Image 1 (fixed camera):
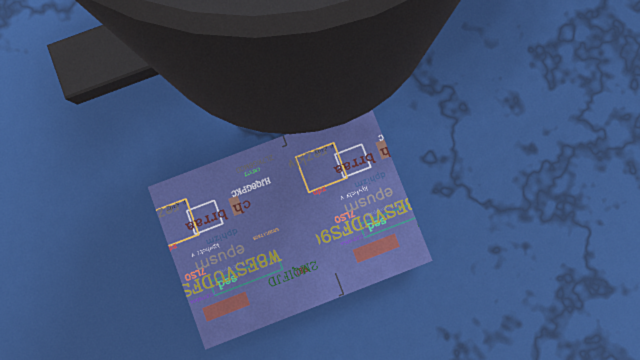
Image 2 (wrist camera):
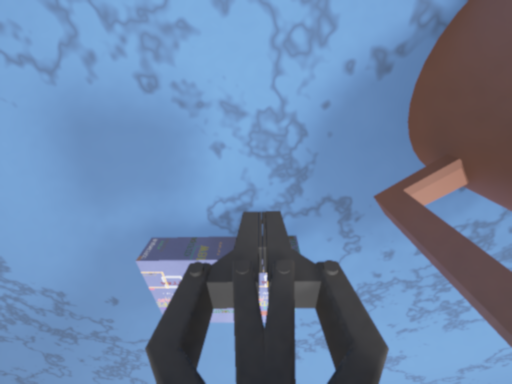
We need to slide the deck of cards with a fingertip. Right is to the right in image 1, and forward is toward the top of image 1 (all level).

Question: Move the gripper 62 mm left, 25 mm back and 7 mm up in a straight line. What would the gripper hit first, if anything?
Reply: Nothing
